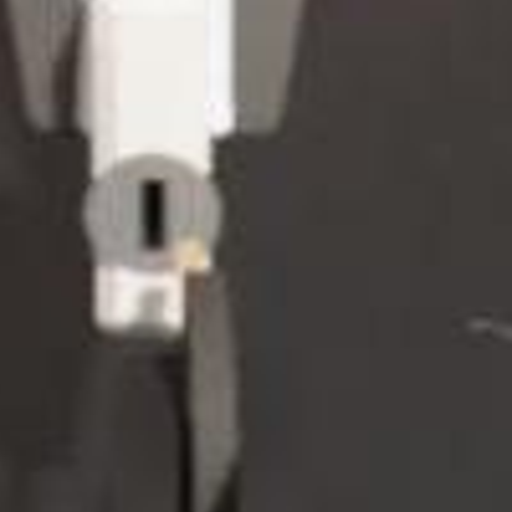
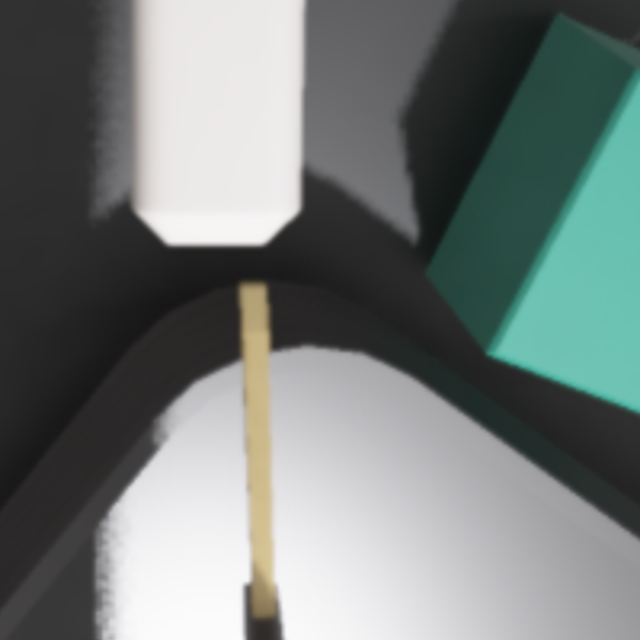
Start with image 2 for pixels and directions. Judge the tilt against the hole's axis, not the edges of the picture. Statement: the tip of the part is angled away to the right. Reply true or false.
false

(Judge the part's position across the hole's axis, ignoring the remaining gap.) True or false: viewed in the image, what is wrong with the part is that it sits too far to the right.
True

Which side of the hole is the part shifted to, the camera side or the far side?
The far side, 2.1 mm.
